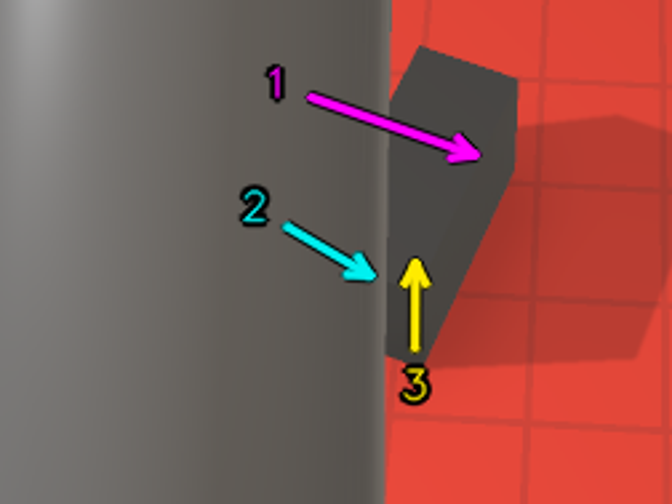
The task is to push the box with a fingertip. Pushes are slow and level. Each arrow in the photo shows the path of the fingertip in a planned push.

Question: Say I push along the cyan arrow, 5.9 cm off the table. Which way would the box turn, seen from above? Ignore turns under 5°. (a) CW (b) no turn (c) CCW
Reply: c

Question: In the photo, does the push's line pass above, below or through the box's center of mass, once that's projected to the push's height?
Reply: Below it

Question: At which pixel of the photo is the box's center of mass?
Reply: [420, 207]
